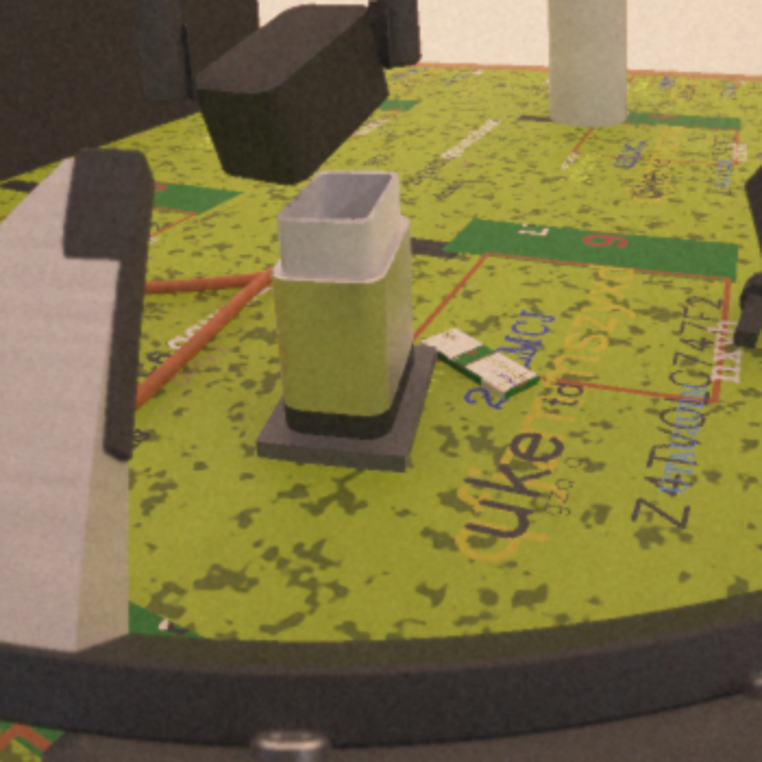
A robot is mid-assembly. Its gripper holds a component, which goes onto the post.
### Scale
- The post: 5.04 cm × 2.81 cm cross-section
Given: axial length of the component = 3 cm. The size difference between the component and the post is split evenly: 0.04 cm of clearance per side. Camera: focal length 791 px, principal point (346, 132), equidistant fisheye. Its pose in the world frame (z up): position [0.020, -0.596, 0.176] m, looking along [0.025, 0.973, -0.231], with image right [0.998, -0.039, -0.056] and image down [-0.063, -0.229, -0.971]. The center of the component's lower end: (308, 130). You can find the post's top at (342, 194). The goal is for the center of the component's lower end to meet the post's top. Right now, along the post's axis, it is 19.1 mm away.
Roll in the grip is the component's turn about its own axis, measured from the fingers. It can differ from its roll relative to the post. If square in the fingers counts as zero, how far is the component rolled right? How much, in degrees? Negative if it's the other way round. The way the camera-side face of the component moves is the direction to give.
31
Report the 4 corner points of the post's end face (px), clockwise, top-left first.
(319, 170), (400, 171), (369, 223), (272, 220)
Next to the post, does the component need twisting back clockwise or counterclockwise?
counterclockwise
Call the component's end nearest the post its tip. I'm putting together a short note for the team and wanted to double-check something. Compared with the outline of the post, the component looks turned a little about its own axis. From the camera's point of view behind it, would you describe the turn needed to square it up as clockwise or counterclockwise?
Counterclockwise
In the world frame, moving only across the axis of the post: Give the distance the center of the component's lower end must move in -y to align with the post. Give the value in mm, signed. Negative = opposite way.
8.0
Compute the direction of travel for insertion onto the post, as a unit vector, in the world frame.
[0.00, 0.00, -1.00]
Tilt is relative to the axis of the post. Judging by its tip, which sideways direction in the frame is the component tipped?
Right
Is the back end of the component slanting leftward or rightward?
It slants leftward.
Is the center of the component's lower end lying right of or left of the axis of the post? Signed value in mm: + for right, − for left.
-9.1
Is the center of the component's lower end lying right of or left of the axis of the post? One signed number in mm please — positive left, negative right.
9.1
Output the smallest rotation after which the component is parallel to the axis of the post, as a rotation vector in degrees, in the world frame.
[-16, 12, 0]
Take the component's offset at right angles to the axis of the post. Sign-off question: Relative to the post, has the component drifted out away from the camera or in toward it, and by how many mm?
Out away from the camera, 8.1 mm
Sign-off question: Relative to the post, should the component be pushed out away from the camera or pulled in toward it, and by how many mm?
In toward the camera, 8.1 mm
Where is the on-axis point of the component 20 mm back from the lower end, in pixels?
(291, 74)
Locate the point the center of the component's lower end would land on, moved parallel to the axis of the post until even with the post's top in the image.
(312, 188)
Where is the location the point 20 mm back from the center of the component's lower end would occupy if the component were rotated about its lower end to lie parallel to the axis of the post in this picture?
(304, 66)
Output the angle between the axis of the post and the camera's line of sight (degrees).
72 degrees
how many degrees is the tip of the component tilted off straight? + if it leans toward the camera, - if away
-16°
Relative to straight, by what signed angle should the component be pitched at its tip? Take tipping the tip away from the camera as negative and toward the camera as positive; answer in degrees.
+16°
